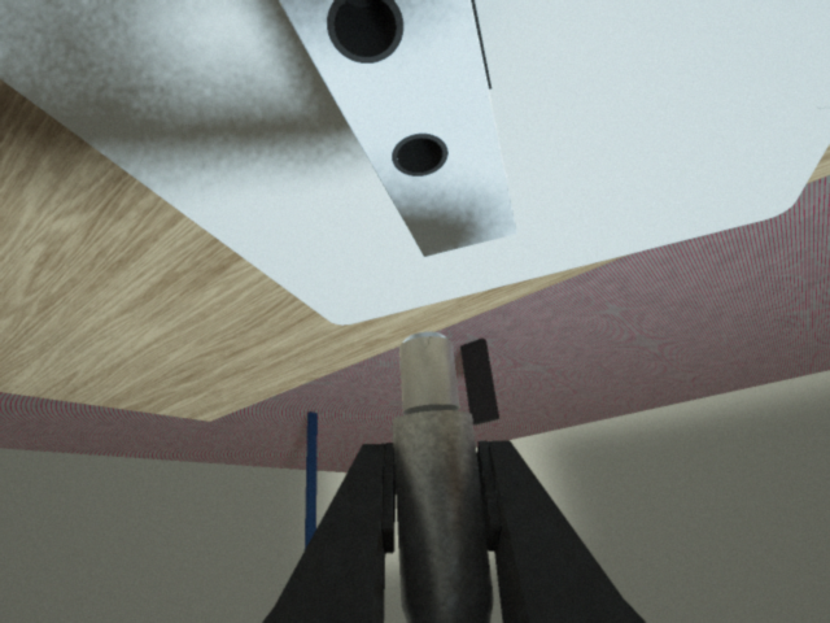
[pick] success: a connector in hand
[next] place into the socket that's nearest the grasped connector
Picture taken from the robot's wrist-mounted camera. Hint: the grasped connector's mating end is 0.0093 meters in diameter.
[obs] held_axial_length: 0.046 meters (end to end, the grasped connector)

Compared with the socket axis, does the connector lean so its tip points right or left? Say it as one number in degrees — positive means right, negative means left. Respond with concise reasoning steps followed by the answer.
Tip at [425, 338]
30 mm back along its center line: [441, 527]
If it were straight, that would be at [445, 527]
The difference has a component of 4.0 px left
At about 6.8 px/mm, that's 4.0 / 6.8 = 0.6 mm
Its tail end leans asin(0.6 / 30) = 1° that way, so its tip points right
Final answer: 1

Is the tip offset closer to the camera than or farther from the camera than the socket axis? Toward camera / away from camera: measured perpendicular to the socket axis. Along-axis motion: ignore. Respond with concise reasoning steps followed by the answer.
Tip at [425, 338], socket at [420, 156]
Gap along the axis ≈ 40.2 mm
Pushed straight in, it lands at [407, 166]
Its miss has a component of 9.3 px farther from the camera
Scale that way ≈ 3.5 px/mm
Offset = 9.3 / 3.5 = 2.7 mm
Final answer: Farther

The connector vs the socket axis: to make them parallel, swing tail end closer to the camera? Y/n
Yes
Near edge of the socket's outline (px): [418, 137]
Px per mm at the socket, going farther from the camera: 3.6
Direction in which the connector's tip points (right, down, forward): [-0.07, -0.91, 0.41]
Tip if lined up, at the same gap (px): [441, 330]
